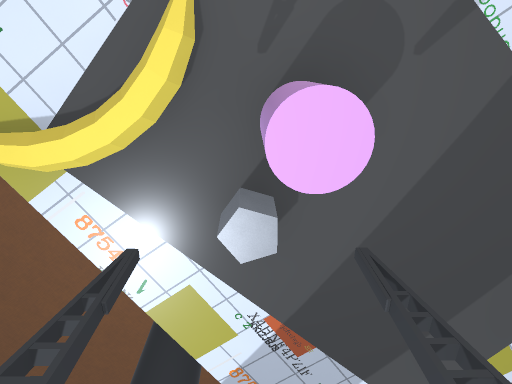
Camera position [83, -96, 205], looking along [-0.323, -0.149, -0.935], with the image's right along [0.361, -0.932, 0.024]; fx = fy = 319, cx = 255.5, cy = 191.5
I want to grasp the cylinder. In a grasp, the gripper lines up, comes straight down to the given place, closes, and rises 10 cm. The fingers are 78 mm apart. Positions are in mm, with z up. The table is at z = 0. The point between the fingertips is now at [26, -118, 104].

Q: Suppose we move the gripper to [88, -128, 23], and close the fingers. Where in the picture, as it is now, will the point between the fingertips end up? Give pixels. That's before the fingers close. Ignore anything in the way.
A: [306, 85]

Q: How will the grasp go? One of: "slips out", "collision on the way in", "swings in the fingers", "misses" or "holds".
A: slips out
